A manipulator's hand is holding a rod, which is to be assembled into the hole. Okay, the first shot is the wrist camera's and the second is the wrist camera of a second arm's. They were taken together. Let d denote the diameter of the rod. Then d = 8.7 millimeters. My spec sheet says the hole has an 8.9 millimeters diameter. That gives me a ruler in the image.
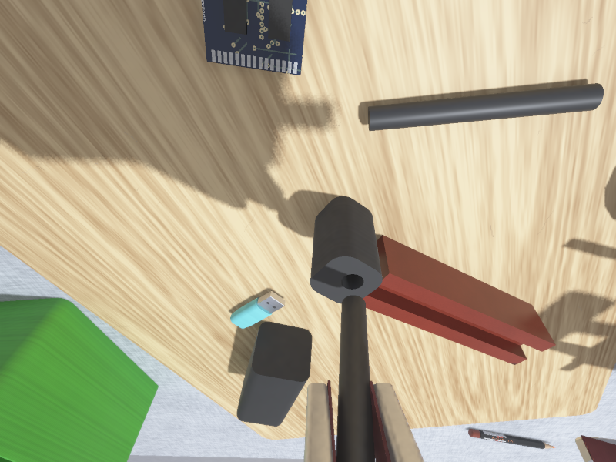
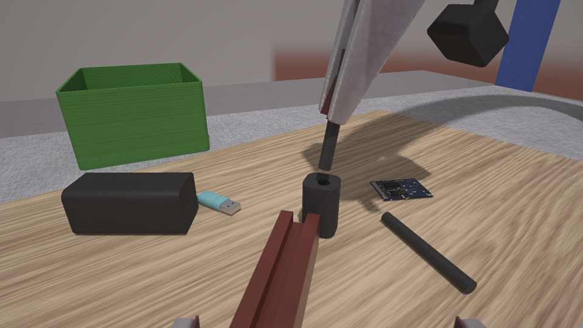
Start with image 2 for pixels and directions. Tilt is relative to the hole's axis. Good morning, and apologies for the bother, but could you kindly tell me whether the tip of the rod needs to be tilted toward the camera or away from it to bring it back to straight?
Away
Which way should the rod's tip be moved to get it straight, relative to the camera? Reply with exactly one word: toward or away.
away
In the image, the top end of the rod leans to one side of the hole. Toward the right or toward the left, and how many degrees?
Toward the right, 9°
